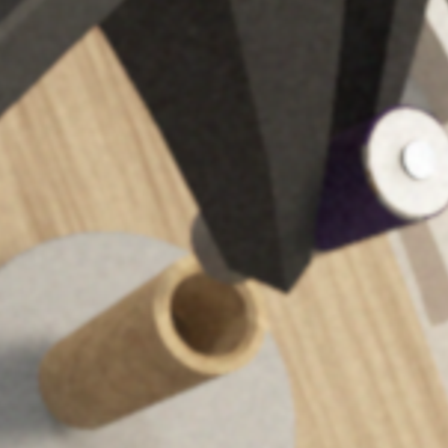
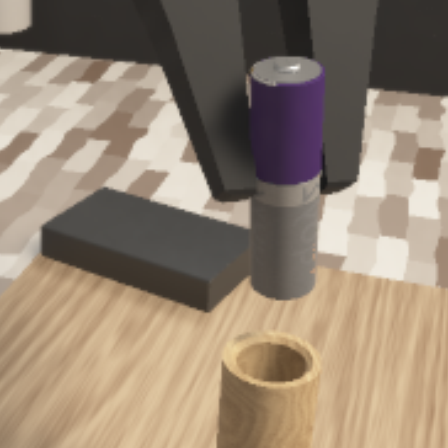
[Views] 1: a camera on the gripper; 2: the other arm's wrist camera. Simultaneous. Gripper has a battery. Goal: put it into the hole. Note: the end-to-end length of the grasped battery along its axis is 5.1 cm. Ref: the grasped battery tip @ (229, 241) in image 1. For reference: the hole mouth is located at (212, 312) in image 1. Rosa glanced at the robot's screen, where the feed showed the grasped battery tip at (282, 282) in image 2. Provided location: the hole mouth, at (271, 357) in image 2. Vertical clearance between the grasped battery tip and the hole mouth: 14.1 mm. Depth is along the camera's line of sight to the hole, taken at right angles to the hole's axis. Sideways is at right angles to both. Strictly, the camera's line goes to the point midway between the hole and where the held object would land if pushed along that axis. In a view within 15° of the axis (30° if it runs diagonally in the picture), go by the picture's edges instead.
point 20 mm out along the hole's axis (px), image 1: (269, 281)
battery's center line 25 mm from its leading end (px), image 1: (309, 207)
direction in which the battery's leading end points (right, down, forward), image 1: [-0.51, 0.10, 0.85]
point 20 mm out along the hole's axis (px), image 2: (279, 278)
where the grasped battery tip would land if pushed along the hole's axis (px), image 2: (277, 336)
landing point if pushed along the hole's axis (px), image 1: (191, 265)

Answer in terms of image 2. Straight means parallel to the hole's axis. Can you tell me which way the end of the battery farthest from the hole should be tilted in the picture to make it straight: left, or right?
Right

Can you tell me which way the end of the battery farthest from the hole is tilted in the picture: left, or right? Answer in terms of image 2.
Left

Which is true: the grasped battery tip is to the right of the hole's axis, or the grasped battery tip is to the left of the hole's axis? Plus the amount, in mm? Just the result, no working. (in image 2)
0.7 mm right

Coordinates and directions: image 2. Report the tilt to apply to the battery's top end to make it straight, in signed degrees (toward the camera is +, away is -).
-5°

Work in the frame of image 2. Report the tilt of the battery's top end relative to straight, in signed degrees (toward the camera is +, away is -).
+5°

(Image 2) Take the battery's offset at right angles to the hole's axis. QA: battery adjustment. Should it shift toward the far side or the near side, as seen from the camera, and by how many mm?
Near side, 8.8 mm

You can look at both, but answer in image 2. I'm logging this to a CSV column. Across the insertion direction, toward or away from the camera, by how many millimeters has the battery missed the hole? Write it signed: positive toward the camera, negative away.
-8.8
